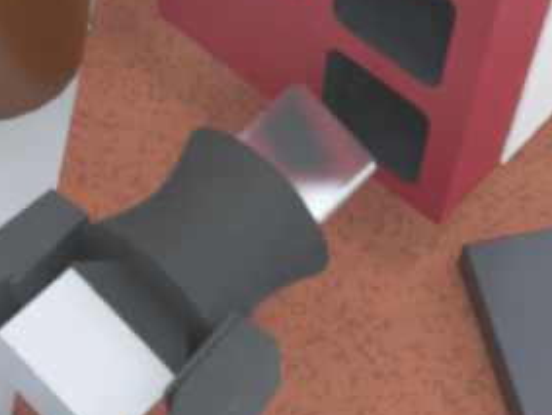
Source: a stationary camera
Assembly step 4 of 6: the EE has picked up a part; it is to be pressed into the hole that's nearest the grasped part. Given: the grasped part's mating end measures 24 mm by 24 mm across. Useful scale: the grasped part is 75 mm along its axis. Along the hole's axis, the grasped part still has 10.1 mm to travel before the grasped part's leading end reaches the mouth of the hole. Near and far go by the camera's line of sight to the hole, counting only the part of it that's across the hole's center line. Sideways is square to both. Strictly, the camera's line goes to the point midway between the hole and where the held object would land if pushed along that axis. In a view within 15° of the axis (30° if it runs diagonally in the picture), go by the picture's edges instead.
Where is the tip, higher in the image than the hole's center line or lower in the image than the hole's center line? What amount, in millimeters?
4 mm higher

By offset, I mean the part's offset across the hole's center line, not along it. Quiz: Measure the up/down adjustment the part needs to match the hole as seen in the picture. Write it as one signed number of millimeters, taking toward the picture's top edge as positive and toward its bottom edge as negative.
-4 mm

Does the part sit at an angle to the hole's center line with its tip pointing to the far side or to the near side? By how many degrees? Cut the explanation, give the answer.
0°

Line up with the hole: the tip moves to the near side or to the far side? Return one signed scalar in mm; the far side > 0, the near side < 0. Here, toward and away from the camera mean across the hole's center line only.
-4

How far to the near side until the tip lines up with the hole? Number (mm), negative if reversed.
+4

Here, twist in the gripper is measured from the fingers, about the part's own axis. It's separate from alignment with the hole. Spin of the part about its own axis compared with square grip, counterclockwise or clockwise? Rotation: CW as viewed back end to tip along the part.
Clockwise

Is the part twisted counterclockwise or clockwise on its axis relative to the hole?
Clockwise

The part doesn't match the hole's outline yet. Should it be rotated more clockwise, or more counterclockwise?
It should be rotated more counterclockwise.

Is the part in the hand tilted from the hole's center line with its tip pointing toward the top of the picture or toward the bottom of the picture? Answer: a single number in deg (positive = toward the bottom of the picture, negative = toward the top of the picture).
-1

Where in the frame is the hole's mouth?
[372, 118]

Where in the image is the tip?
[321, 141]

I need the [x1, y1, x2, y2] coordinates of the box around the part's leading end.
[267, 80, 379, 198]

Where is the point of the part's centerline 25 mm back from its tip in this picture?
[239, 218]

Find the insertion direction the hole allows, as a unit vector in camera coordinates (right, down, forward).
[0.63, -0.56, 0.54]

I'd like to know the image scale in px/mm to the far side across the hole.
2.4

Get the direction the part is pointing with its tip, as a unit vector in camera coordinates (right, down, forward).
[0.61, -0.57, 0.55]

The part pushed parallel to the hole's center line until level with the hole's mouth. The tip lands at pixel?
[353, 112]

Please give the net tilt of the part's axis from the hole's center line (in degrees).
1
